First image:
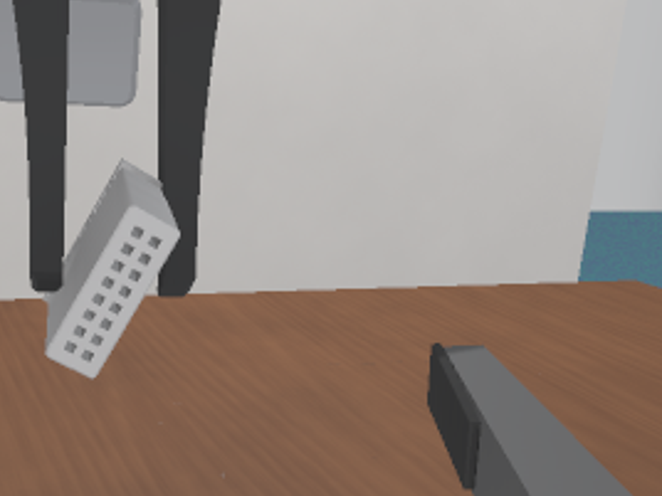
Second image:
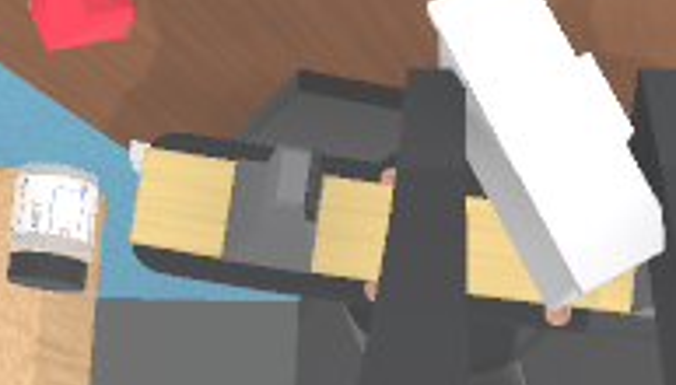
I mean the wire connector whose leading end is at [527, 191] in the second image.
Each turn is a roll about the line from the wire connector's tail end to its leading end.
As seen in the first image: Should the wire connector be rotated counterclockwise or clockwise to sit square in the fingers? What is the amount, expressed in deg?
Counterclockwise, 27°

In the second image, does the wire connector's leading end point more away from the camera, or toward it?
Away

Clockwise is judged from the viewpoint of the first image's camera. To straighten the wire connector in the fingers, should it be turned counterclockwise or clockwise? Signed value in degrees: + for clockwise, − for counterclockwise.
-27

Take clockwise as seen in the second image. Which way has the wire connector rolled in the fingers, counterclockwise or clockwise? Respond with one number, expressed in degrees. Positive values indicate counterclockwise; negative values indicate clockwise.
27

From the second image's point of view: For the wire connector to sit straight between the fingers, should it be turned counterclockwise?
No
